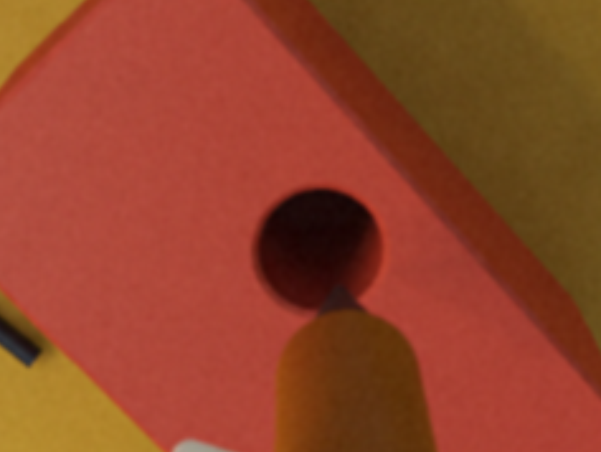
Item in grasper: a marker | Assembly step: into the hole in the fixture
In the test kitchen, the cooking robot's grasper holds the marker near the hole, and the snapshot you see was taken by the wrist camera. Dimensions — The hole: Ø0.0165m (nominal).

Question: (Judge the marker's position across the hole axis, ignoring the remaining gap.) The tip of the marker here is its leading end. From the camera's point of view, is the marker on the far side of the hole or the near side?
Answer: The far side
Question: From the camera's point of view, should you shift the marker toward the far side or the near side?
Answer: The near side
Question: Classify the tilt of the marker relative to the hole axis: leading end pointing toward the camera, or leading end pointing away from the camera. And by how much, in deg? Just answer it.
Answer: 0°
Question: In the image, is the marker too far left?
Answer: No
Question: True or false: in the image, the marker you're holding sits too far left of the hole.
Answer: False
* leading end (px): [339, 291]
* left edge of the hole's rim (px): [257, 257]
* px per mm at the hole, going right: 7.7
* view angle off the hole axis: 15°
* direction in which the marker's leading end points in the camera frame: [0.00, -0.40, 0.92]
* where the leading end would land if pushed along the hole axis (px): [336, 262]
